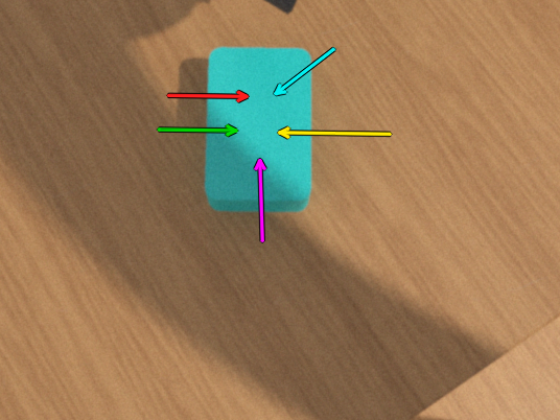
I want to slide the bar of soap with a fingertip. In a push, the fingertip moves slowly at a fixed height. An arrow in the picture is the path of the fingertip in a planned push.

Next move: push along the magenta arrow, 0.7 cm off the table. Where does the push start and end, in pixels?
From [262, 240] to [259, 160]

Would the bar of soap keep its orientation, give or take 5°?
Yes.
